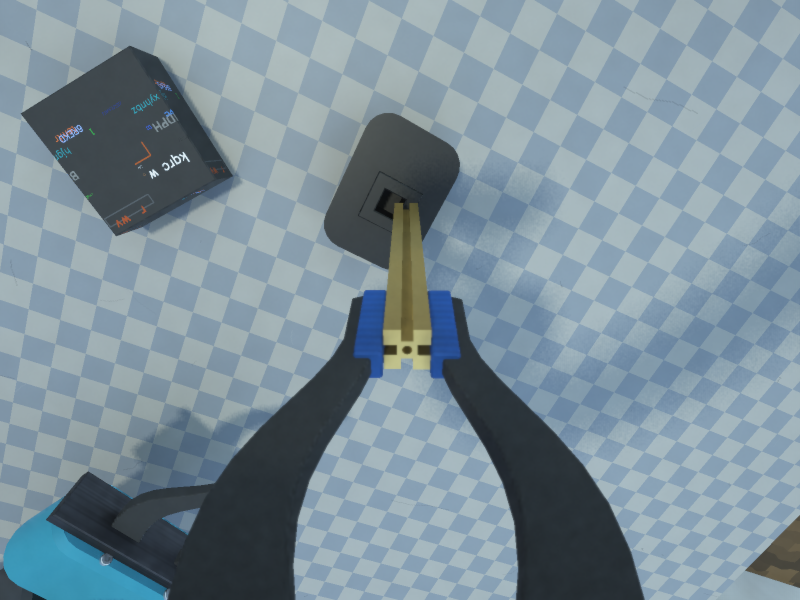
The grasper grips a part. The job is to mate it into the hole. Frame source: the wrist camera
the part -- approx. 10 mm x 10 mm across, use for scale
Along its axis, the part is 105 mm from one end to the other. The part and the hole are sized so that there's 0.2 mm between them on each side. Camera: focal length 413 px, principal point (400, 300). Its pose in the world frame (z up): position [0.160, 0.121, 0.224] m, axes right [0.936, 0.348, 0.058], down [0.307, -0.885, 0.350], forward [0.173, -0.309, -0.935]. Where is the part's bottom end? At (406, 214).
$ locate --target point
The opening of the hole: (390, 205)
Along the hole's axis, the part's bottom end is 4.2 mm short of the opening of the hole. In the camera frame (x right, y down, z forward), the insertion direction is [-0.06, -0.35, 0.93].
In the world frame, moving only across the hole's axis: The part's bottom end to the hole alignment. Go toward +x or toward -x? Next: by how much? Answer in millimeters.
-x, 7.6 mm
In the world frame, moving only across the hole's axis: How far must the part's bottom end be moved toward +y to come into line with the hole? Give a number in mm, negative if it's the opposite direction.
+0.9
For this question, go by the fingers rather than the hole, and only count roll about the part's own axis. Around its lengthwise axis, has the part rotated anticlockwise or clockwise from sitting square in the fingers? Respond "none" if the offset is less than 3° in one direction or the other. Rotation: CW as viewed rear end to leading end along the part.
none
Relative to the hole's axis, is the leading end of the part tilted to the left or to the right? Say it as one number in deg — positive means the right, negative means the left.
+4.0
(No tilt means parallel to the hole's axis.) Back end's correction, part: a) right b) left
a
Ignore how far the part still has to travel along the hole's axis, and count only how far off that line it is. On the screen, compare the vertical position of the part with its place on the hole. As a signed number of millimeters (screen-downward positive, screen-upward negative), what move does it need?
-3.5 mm
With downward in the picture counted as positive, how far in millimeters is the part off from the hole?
+3.5 mm
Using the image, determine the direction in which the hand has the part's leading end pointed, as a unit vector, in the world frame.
[0.02, 0.13, -0.99]
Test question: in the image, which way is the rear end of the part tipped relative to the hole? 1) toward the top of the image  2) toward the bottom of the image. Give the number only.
2
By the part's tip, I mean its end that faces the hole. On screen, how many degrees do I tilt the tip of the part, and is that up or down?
6.7°, down
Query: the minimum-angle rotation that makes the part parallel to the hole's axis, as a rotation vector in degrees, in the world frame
[-8, 1, 0]
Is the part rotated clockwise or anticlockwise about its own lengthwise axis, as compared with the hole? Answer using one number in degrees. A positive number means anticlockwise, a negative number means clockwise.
+27.9
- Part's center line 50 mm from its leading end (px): (406, 255)
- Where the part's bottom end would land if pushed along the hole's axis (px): (405, 213)
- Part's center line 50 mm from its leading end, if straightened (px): (417, 238)
